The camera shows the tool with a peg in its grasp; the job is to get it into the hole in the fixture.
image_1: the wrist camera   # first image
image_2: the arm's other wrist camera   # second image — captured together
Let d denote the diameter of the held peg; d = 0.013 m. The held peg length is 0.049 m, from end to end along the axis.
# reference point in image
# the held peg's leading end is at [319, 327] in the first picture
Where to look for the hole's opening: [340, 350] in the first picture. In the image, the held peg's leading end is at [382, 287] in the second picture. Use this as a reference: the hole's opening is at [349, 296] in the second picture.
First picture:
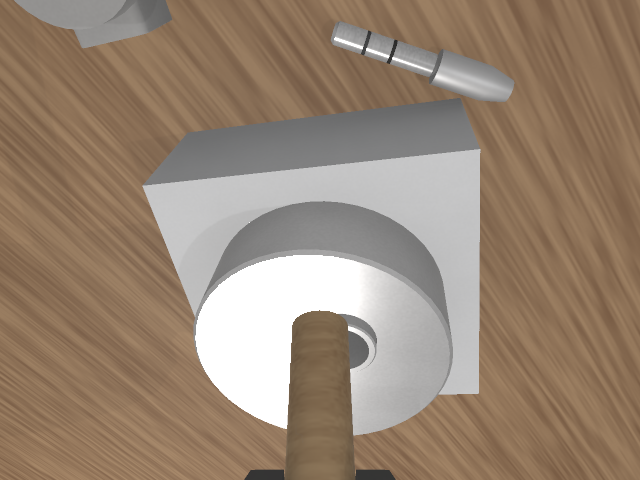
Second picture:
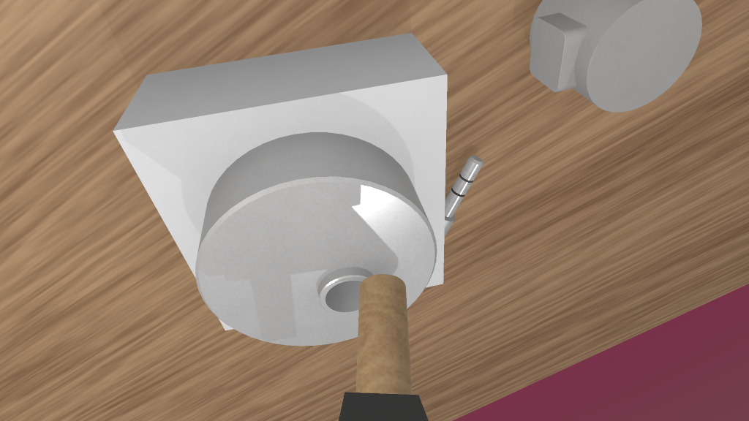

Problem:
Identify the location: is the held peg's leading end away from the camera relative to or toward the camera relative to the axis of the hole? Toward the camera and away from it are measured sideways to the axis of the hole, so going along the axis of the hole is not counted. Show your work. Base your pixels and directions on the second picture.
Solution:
The second picture: tip at [382, 287], hole at [349, 296]
The first picture: tip at [319, 327], hole at [340, 350]
Let g be the gap along the axis, d the offset away from the second picture's camera, and s the offset to the right in the second picture
s ≈ 9.8 mm
In the second picture it looks -0.6 mm out along the axis: 0.78 g + 0.63 d - 0.03 s = -0.6
In the first picture it looks -5.3 mm across the axis (right is positive): 0.97 d - 0.24 s = -5.3
Solving: g = 2.1 mm, d = -3.0 mm
Answer: Toward
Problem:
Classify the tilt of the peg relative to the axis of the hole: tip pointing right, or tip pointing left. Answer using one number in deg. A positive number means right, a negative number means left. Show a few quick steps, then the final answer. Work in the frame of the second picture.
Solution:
Tip at [382, 287]
20 mm back along its center line: [383, 355]
If it were straight, that would be at [399, 350]
The difference has a component of 16.3 px left
At about 4.08 px/mm, that's 16.3 / 4.08 = 4.0 mm
Its back end leans asin(4.0 / 20) = 12° that way, so its tip points right
Answer: 12
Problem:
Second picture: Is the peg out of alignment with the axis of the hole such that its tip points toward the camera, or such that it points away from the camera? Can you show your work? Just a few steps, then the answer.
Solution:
Tip at [382, 287]
20 mm back along its center line: [383, 355]
If it were straight, that would be at [399, 350]
The difference has a component of 2.9 px away from the camera
At about 2.21 px/mm, that's 2.9 / 2.21 = 1.3 mm
Its back end leans asin(1.3 / 20) = 4° that way, so its tip points toward the camera
Answer: Toward
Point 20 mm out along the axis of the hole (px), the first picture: [333, 420]
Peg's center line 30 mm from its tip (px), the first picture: [319, 458]
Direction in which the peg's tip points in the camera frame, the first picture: [0.00, -0.70, 0.71]
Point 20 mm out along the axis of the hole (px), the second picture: [360, 358]
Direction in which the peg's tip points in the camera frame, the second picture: [0.00, -0.70, 0.71]
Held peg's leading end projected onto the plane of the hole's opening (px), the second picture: [381, 282]
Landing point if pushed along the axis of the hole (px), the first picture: [320, 321]
